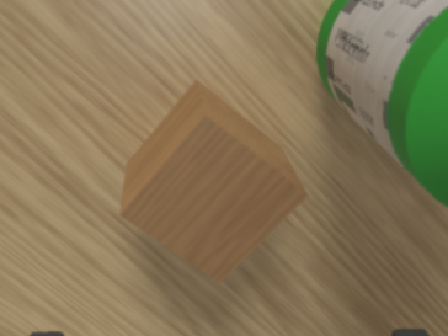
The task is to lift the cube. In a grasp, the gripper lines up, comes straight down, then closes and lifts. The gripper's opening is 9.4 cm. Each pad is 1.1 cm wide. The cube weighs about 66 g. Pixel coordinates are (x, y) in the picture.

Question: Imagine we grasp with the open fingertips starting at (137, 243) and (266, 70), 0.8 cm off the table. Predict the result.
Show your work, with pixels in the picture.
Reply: Way in: clear.
The fingers overlap it by 4.0 cm from their tips.
Width at the pads: 4.8 cm
Once gripped, the pads press on it head-on.
Weight: about 66 g
Center of mass: (207, 178), 0.3 cm horizontally from the middle of where it's gripped
The pads can hold that.
Answer: It's held firmly, and lifts cleanly.
